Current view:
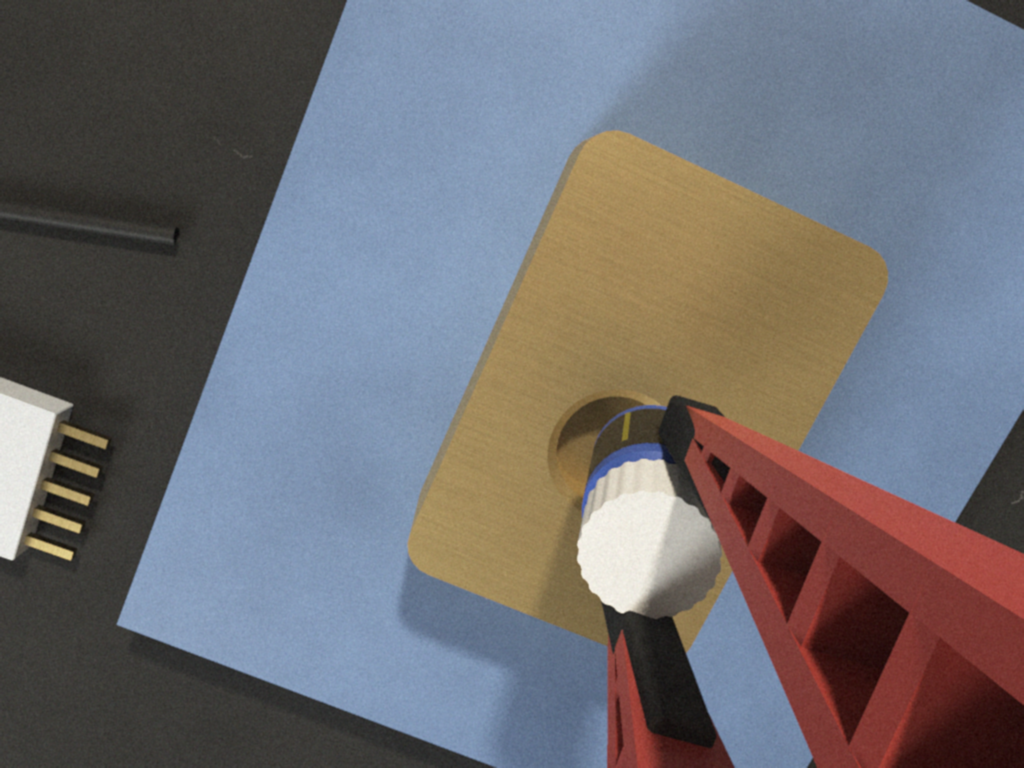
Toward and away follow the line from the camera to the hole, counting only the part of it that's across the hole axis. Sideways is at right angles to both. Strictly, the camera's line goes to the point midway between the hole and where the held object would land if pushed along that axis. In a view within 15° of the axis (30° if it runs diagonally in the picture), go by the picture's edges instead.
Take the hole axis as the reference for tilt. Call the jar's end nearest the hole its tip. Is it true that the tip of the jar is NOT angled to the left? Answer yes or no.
yes

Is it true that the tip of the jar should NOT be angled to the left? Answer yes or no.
no

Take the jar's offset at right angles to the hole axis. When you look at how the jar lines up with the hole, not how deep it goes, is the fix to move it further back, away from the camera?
Yes

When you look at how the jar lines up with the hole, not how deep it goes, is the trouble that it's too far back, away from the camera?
No

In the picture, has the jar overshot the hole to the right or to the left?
It has overshot to the right.

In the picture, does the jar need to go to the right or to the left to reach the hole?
It needs to go to the left.
